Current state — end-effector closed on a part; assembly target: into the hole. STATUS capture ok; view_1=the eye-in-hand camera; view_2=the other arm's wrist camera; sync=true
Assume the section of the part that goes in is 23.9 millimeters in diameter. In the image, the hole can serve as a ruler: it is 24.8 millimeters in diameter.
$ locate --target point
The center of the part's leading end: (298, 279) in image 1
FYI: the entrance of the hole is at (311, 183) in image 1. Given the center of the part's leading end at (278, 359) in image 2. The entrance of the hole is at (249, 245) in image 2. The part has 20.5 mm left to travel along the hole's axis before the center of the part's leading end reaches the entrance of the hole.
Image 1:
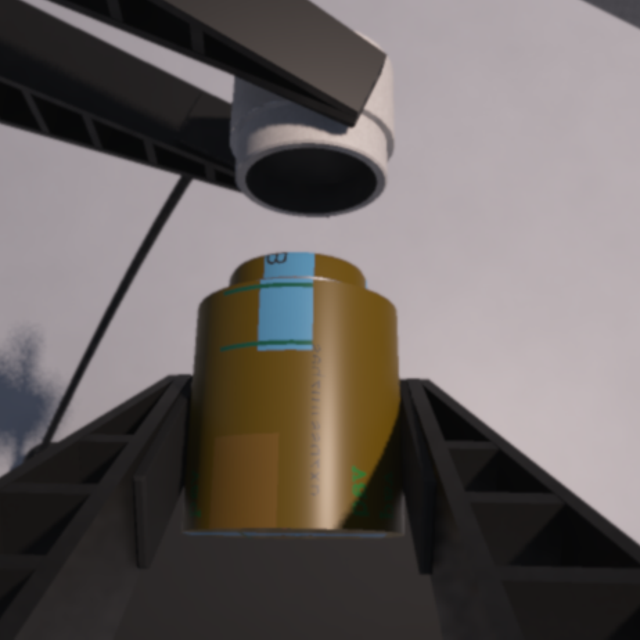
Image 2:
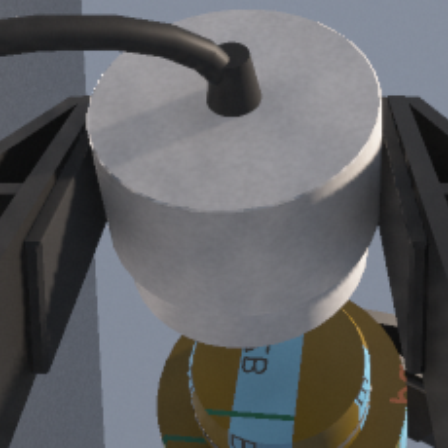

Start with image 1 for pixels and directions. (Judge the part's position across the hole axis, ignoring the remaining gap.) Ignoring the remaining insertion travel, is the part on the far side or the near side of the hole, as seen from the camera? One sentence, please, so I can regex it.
It is on the near side.

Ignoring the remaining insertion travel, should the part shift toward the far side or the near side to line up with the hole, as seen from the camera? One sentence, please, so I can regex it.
It should shift toward the far side.
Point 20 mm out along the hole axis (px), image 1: (308, 282)
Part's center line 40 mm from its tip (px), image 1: (293, 520)
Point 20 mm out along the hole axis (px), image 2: (259, 344)
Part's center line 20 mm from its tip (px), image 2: (287, 441)
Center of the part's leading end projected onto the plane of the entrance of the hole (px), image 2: (269, 257)
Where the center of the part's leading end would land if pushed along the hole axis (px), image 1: (301, 176)
